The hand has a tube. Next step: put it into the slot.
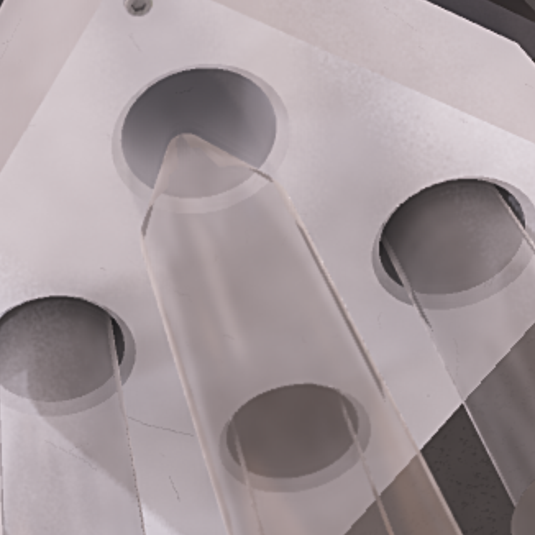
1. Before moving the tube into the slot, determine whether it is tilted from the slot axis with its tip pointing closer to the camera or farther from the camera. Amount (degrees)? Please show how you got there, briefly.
If it were straight, the tube would be seen about 36° from end-on
It's seen about 38° from end-on
Its tail end leans 38 - 36 = 2° farther from the camera, so its tip points closer to the camera
Answer: Closer, 2 deg
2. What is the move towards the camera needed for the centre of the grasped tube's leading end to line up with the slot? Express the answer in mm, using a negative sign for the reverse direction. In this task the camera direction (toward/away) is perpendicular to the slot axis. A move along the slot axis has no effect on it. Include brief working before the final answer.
Tip at (184, 148), slot at (200, 141)
Gap along the axis ≈ 7.7 mm
Pushed straight in, it lands at (177, 123)
Its miss has a component of 23.8 px closer to the camera
Scale that way ≈ 4.58 px/mm
Offset = 23.8 / 4.58 = 5.2 mm
Answer: -5.2
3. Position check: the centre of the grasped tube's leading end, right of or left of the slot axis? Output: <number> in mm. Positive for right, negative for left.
-3.1
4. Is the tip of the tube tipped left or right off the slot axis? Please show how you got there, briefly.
Tip at (184, 148)
50 mm back along its center line: (271, 364)
If it were straight, that would be at (249, 364)
The difference has a component of 21.4 px right
At about 7.52 px/mm, that's 21.4 / 7.52 = 2.8 mm
Its tail end leans asin(2.8 / 50) = 3° that way, so its tip points left
Answer: Left
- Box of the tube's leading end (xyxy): [167, 133, 201, 162]
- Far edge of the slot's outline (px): (219, 201)
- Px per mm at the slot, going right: 5.6
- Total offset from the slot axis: 6.1 mm
